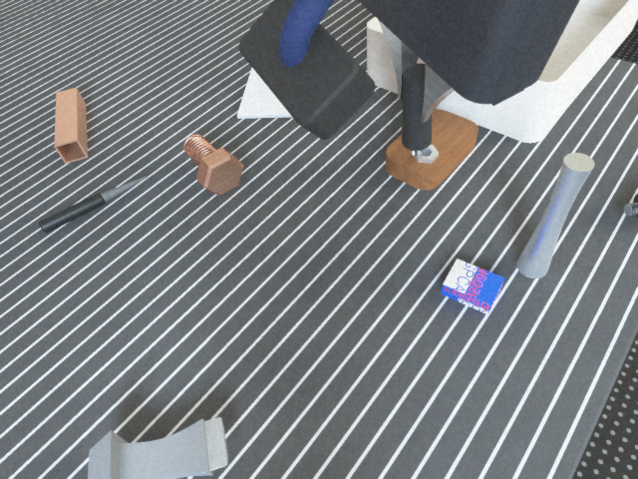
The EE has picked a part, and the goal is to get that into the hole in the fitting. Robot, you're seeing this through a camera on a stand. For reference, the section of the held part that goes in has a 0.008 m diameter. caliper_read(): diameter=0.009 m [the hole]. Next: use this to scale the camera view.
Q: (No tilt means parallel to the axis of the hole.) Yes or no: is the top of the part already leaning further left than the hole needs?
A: yes

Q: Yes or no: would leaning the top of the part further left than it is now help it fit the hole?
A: no

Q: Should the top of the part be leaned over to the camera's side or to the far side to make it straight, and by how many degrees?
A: To the far side, 3 degrees.

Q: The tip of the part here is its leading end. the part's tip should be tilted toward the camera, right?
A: yes

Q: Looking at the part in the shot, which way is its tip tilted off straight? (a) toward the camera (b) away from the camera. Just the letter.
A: b

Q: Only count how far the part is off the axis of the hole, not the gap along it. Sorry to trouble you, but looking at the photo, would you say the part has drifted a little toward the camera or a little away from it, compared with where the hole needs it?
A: toward

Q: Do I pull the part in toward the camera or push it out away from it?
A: Push it out away from the camera, 3 mm.

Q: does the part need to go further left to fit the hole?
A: no
